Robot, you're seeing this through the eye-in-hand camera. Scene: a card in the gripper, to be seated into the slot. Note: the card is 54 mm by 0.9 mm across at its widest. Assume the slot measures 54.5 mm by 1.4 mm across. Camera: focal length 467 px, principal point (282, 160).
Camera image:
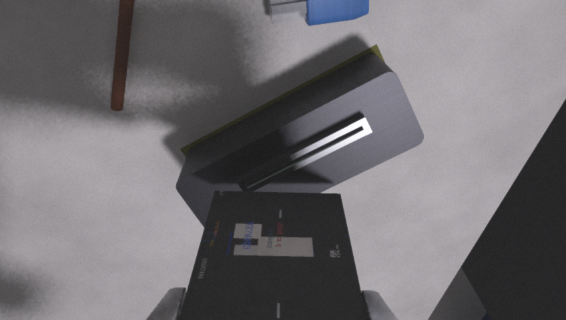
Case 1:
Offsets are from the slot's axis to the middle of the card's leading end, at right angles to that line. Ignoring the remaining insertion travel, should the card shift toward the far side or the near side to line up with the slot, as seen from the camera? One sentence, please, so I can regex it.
It should shift toward the near side.
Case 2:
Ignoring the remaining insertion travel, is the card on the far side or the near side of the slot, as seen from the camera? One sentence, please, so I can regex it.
It is on the far side.
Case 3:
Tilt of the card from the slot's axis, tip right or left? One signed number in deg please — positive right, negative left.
3
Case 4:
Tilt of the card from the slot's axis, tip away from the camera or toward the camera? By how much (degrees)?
toward, 1 degree
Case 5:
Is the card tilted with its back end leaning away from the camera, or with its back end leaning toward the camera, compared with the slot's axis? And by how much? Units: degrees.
away, 1 degree
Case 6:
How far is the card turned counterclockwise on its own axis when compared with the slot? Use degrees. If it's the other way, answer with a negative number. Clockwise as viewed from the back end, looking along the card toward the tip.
-30
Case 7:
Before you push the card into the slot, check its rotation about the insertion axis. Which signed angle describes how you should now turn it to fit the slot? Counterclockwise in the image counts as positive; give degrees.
+30°
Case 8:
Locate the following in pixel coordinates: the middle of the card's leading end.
(277, 192)
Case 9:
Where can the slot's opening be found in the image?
(303, 157)
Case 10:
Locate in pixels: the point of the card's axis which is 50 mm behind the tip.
(275, 267)
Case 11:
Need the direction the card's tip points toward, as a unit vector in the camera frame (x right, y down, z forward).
[0.01, -0.43, 0.90]
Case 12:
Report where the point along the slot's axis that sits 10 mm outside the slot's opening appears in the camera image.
(305, 168)
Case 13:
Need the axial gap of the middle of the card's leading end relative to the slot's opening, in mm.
1 mm
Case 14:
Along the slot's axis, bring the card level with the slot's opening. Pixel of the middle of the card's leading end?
(277, 191)
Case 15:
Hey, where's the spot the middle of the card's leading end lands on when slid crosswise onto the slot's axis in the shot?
(303, 159)
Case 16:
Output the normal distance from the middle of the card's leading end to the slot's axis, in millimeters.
19 mm
